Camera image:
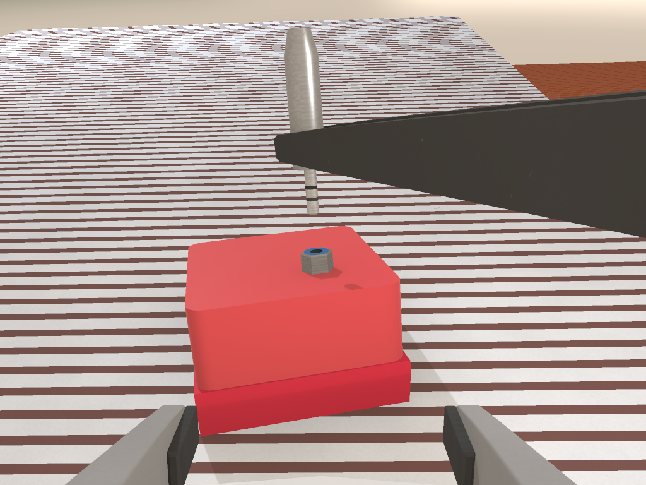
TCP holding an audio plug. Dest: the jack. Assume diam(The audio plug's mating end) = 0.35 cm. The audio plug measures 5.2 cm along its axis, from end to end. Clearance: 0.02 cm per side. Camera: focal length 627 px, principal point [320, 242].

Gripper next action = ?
It's lined up and straight, so guide it straight in.
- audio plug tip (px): [313, 214]
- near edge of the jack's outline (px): [316, 253]
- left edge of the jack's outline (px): [310, 251]
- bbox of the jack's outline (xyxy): [310, 249, 322, 253]
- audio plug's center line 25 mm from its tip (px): [306, 129]
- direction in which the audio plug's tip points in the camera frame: [0.07, 0.96, 0.28]
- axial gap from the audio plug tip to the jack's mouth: 1.15 cm
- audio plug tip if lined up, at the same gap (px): [313, 214]
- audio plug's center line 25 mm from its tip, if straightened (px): [306, 129]
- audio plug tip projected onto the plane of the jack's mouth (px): [316, 251]
